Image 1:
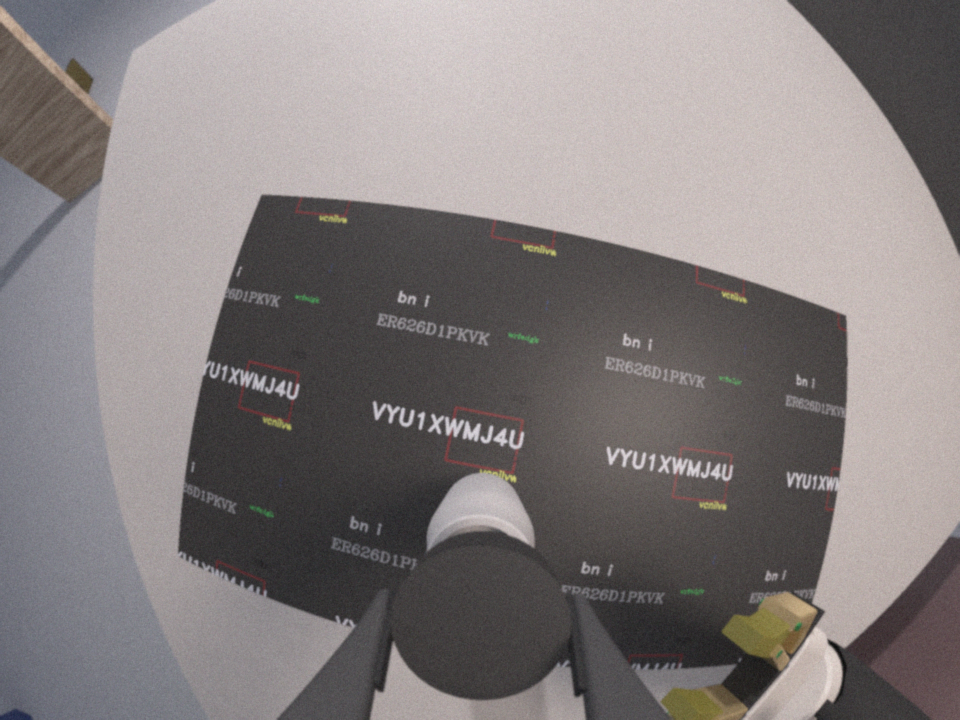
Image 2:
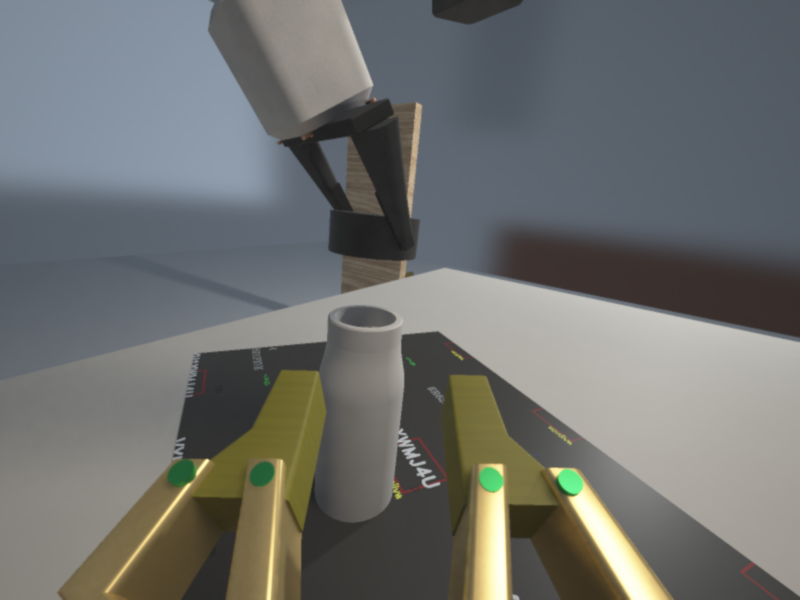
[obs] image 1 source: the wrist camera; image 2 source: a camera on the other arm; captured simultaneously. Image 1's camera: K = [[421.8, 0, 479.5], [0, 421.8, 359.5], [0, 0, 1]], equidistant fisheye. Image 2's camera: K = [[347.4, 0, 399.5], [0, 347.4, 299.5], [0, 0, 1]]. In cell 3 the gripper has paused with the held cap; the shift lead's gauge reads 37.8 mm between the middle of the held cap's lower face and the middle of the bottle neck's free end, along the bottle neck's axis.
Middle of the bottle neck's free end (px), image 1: [479, 567]
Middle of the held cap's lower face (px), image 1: [482, 602]
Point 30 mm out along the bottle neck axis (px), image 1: [477, 594]
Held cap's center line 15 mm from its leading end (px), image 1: [480, 621]
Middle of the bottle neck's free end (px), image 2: [366, 316]
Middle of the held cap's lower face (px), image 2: [372, 253]
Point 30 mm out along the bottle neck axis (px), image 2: [369, 266]
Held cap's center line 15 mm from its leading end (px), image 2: [374, 226]
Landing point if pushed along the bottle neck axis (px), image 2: [367, 317]
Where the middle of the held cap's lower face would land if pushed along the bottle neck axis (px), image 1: [483, 567]
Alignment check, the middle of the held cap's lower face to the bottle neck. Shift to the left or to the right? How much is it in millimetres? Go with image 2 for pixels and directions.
1 mm left
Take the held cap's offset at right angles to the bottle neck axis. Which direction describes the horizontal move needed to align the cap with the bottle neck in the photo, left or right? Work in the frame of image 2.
Left
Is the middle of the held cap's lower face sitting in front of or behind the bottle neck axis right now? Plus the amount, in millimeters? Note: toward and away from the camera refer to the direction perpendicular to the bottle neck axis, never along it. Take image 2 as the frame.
1 mm in front
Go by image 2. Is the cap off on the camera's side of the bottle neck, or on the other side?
the camera's side
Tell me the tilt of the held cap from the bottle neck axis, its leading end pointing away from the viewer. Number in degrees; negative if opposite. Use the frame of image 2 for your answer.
-2
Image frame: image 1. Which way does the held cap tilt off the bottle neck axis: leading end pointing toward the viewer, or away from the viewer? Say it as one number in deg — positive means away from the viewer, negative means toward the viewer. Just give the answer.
2
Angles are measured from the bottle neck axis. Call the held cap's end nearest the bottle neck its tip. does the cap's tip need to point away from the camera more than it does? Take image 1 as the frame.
no
